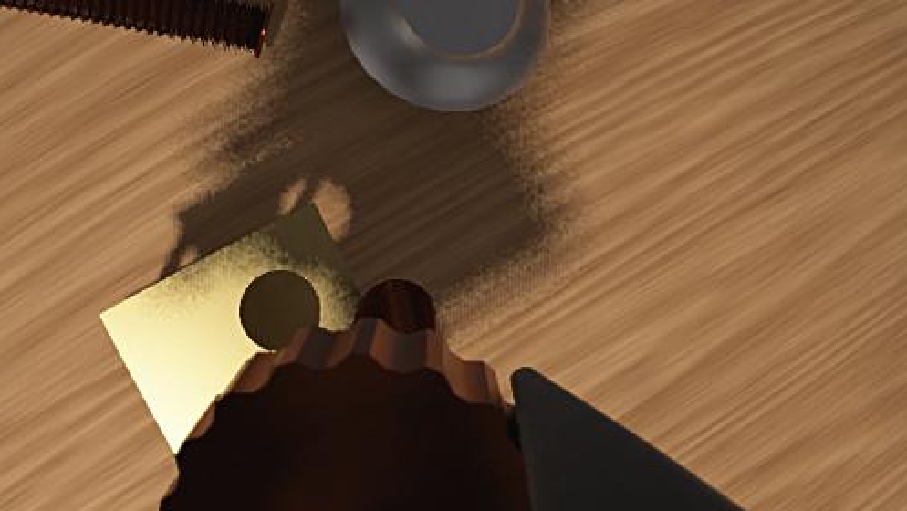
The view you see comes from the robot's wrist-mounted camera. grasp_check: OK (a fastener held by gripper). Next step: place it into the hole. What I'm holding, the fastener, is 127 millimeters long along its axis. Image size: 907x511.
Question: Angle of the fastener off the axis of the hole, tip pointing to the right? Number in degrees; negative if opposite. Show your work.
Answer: Tip at (397, 316)
50 mm back along its center line: (387, 371)
If it were straight, that would be at (448, 330)
The difference has a component of 58.4 px to the left
At about 4.98 px/mm, that's 58.4 / 4.98 = 11.7 mm
Its tail end leans asin(11.7 / 50) = 14° that way, so its tip points to the right
So: 14
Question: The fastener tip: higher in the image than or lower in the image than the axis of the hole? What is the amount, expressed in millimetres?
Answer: 1.4 mm lower
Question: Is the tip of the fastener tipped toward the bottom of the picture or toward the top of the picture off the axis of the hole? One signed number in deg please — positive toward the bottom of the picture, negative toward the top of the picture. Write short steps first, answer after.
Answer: Tip at (397, 316)
50 mm back along its center line: (387, 371)
If it were straight, that would be at (448, 330)
The difference has a component of 40.5 px toward the bottom of the picture
At about 5.07 px/mm, that's 40.5 / 5.07 = 8.0 mm
Its tail end leans asin(8.0 / 50) = 9° that way, so its tip points toward the top of the picture
So: -9
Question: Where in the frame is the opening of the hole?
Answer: (280, 311)
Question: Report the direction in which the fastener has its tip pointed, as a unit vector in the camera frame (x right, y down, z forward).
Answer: [0.05, -0.37, 0.93]
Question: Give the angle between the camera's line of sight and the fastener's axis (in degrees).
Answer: 13
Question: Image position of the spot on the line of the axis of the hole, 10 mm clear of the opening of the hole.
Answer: (283, 313)
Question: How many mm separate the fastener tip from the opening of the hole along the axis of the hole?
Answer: Hard to tell from nearly end-on: roughly 0 to 19 mm. A look from the side would settle it.
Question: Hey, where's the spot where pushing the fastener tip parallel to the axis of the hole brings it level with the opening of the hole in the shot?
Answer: (391, 314)
